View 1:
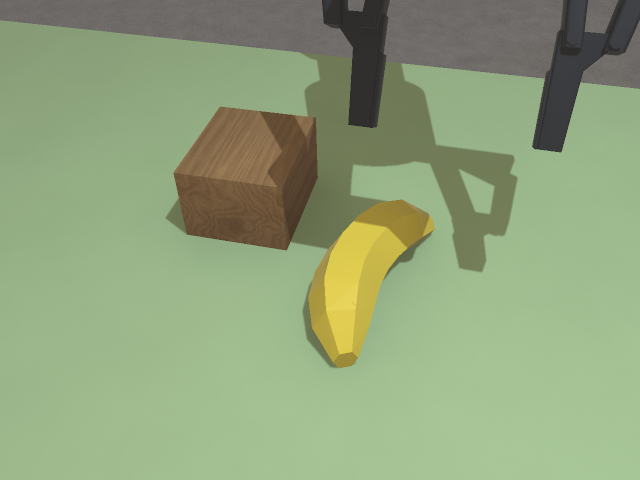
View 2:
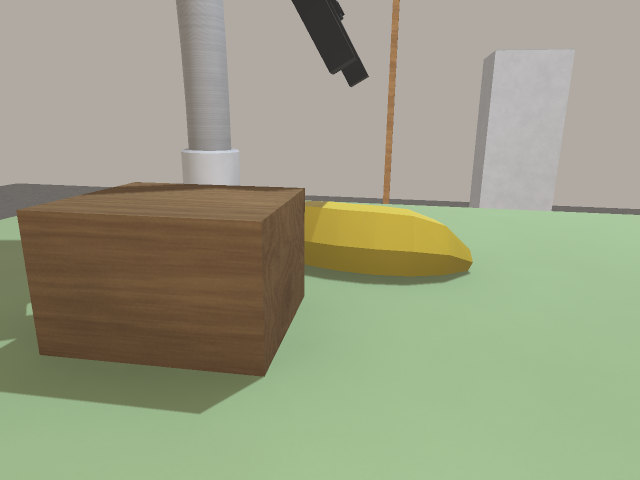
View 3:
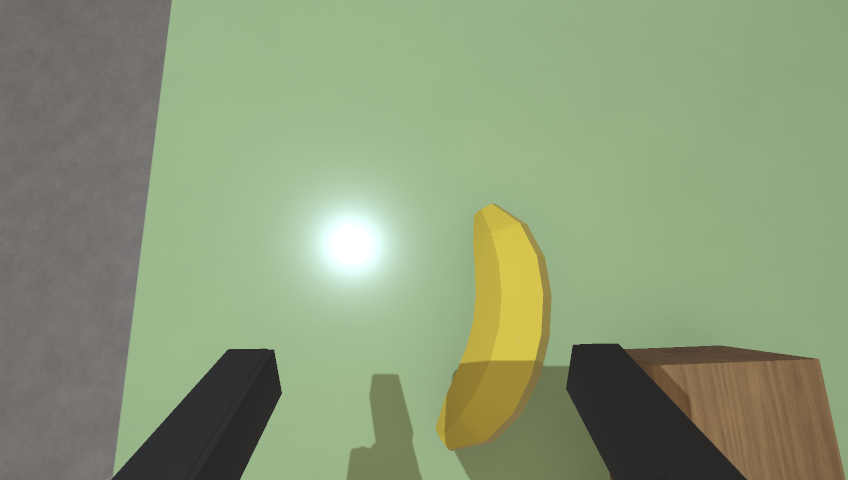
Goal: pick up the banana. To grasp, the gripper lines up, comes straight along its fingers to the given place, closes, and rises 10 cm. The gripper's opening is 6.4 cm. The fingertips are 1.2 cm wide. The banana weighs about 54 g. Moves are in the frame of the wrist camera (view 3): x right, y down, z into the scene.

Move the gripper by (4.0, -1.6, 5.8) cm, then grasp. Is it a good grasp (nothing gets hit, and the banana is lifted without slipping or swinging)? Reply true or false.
false

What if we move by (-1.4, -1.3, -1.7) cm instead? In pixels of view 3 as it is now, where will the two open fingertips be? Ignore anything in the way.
(158, 333) and (528, 328)

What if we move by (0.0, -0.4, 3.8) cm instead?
(325, 318) and (522, 315)
